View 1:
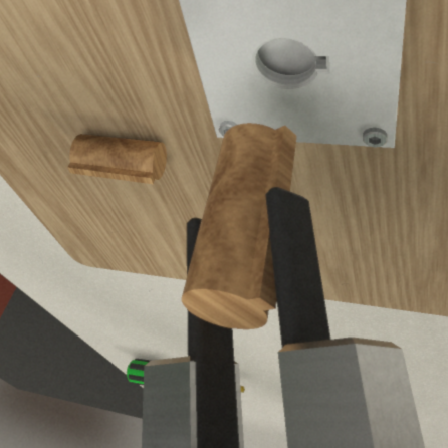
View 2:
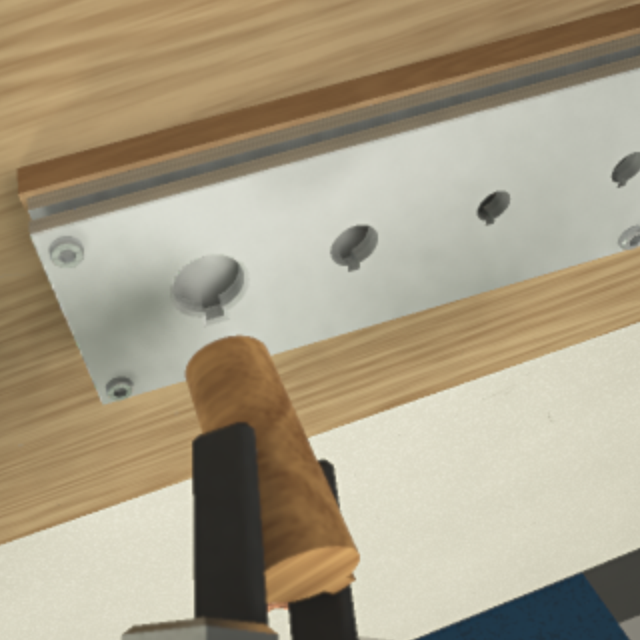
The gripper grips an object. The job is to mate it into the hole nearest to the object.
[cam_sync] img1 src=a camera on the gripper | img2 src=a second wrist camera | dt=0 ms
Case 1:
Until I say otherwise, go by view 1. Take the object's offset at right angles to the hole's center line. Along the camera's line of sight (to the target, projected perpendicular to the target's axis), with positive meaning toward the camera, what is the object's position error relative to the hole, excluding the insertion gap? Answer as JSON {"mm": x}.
{"mm": -4.0}
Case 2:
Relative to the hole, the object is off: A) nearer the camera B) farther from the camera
B
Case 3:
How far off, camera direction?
4.0 mm too far from the camera.
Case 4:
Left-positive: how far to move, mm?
-2.9 mm
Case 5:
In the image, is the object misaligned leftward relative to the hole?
Yes
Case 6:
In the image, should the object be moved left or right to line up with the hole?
Right
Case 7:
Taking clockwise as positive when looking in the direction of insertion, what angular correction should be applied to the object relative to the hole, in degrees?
34°
